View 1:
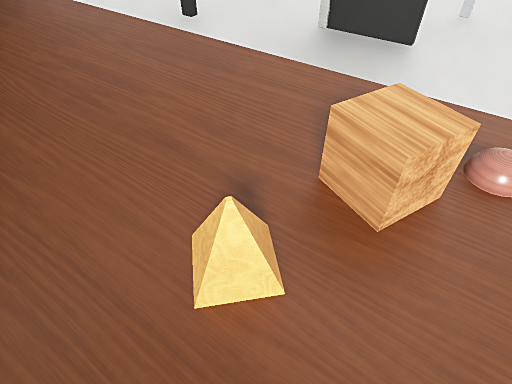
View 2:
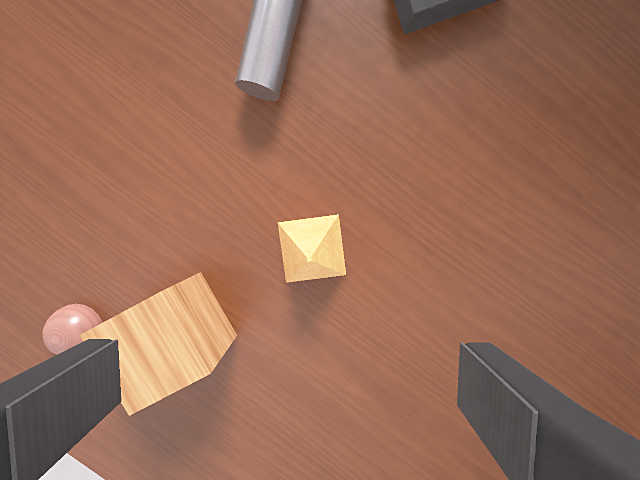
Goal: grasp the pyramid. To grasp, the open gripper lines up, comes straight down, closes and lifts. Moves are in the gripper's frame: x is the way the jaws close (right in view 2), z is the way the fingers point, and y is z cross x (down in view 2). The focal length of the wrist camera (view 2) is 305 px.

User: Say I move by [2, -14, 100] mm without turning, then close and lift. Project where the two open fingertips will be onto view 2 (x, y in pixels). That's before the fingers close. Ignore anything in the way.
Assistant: [227, 266] and [390, 267]

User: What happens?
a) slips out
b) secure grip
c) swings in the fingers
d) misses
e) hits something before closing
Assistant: b

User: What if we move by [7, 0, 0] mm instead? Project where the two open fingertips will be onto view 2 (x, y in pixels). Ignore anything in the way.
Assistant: [144, 370] and [483, 374]

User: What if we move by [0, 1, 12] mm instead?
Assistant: [143, 355] and [442, 358]
